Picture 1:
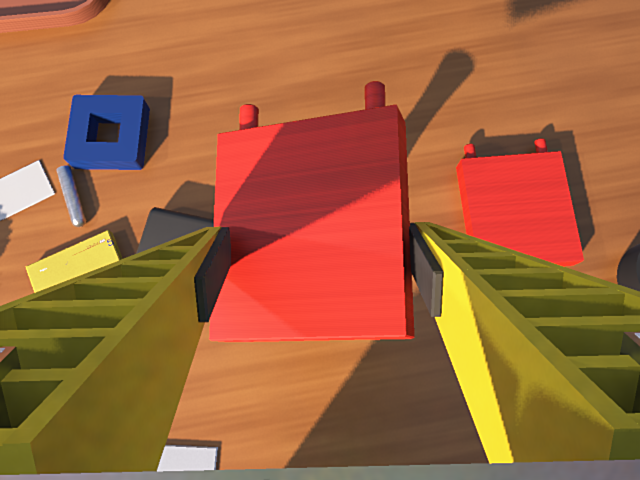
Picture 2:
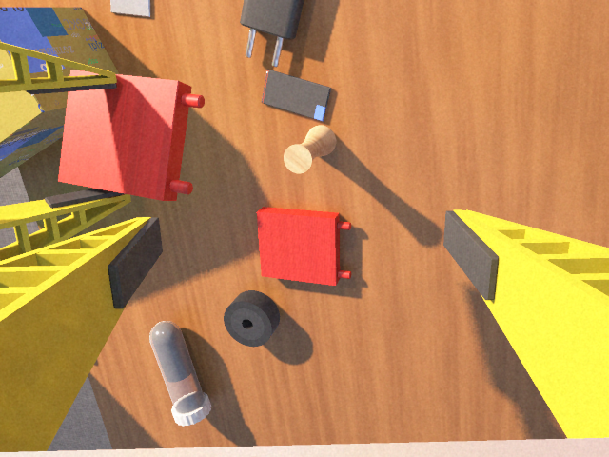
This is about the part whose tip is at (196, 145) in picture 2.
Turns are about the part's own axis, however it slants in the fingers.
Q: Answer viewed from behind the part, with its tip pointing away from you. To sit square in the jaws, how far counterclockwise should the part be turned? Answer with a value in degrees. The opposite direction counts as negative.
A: -20
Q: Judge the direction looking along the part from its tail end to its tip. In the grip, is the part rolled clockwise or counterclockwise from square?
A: counterclockwise
